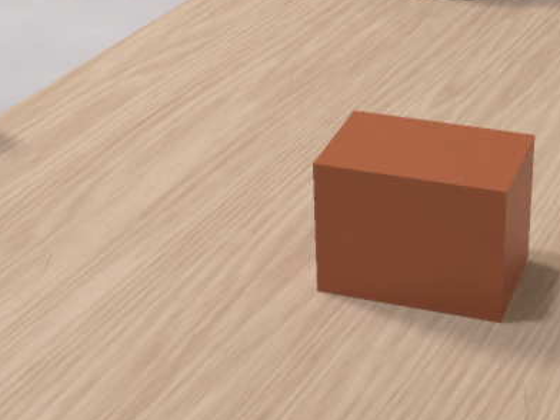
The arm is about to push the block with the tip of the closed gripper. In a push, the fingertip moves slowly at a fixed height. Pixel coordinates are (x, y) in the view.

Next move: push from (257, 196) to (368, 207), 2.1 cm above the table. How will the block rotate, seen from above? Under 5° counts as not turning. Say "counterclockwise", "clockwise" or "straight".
straight
